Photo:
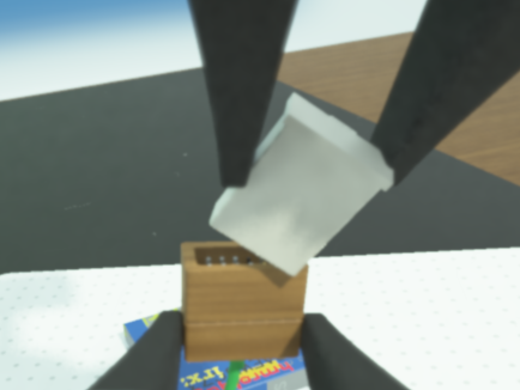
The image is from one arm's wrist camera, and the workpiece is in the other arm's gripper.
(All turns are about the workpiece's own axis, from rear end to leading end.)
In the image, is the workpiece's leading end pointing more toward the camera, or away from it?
Away
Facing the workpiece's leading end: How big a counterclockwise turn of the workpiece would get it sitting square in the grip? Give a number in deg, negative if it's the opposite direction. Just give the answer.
-20
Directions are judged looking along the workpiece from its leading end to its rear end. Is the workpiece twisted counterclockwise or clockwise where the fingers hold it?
Counterclockwise
